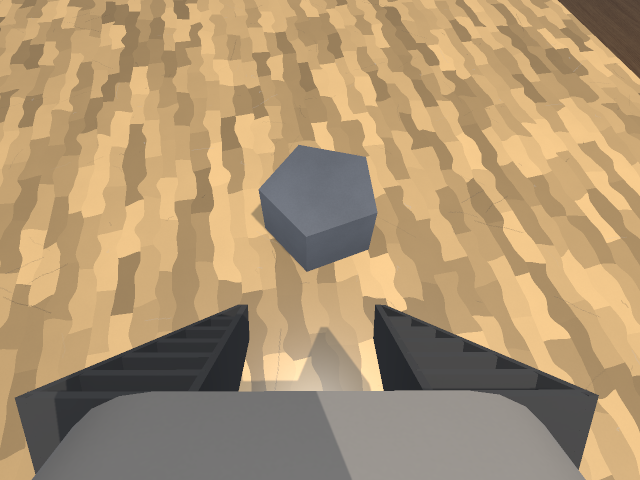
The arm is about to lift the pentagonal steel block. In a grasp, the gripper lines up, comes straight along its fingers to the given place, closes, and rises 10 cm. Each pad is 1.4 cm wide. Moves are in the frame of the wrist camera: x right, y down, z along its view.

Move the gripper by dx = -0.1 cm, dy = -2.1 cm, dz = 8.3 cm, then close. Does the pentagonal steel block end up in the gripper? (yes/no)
no
